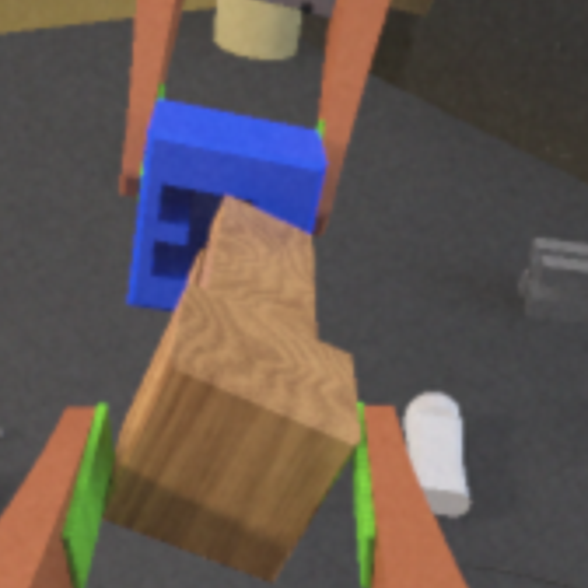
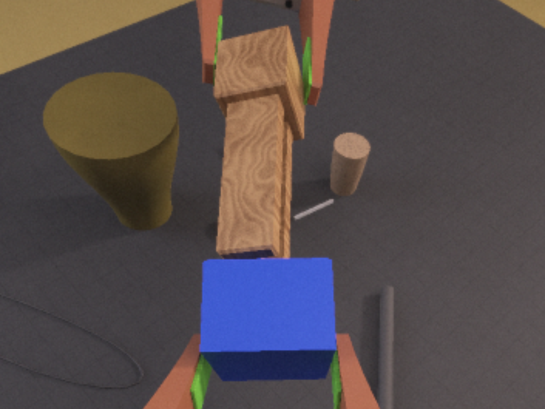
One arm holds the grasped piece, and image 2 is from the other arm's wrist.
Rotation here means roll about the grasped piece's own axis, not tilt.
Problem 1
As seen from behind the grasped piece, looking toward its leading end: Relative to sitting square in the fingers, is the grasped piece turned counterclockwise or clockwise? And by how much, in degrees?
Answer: 26.5° clockwise

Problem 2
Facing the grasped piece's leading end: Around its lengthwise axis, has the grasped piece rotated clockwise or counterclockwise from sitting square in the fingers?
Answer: Counterclockwise

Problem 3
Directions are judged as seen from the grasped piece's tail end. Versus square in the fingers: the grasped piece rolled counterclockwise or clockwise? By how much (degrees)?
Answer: 26.5° clockwise

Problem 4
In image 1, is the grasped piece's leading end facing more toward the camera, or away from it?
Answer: Away
